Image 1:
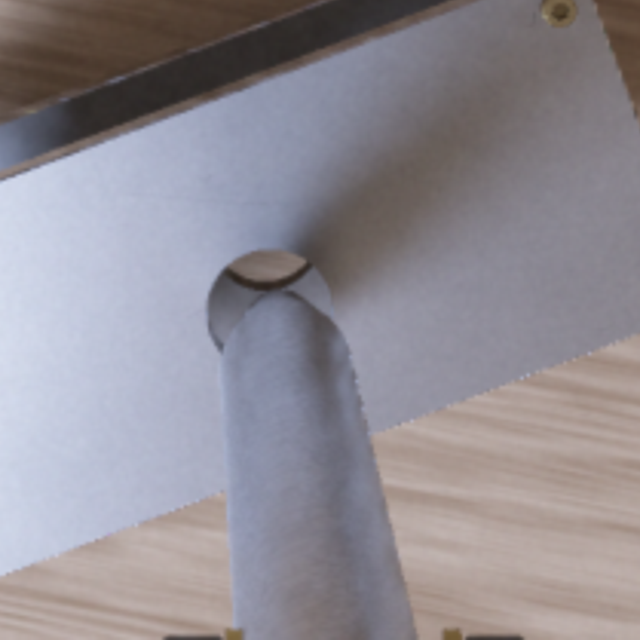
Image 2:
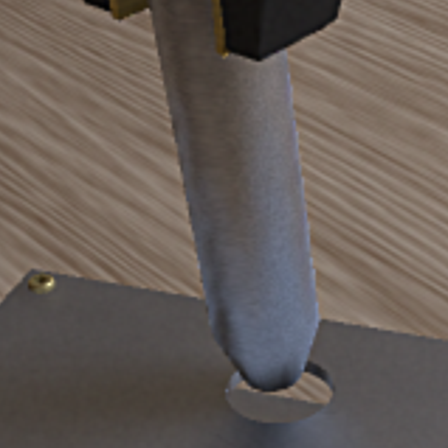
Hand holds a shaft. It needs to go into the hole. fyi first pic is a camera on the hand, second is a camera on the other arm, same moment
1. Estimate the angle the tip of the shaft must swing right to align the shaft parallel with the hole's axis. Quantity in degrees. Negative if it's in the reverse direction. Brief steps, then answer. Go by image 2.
Tip at (273, 373)
50 mm back along its center line: (233, 121)
If it were straight, that would be at (256, 117)
The difference has a component of 23.1 px left
At about 6.55 px/mm, that's 23.1 / 6.55 = 3.5 mm
Its back end leans asin(3.5 / 50) = 4° that way, so its tip points right
Answer: -4
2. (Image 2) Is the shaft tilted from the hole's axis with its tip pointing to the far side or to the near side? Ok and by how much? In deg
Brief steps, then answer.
If it were straight, the shaft would be seen about 52° from end-on
It's seen about 52° from end-on
Its back end leans 52 - 52 = 0°
Answer: 0 deg
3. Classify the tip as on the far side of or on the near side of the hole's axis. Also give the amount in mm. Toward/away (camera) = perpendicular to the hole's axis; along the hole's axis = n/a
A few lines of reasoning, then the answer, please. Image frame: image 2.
Image 2: tip at (273, 373), hole at (279, 388)
Image 1: tip at (279, 325), hole at (269, 312)
Let g be the gap along the axis, d the offset away from image 2's camera, and s the offset to the right in image 2
s ≈ -1.0 mm
In image 2 it looks 2.9 mm out along the axis: 0.78 g + 0.62 d = 2.9
In image 1 it looks 1.3 mm across the axis (right is positive): 0.64 d - 0.77 s = 1.3
Solving: g = 3.1 mm, d = 0.8 mm
Answer: 0.8 mm to the far side
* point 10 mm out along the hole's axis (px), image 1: (271, 356)
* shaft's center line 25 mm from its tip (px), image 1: (295, 436)
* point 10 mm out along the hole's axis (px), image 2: (277, 344)
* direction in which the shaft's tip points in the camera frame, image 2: [0.09, 0.76, 0.64]
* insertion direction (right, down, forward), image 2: [0.02, 0.78, 0.63]
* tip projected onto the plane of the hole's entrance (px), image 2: (274, 386)
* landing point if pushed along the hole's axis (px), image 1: (278, 312)
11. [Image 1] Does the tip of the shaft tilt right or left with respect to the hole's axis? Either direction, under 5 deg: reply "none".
none
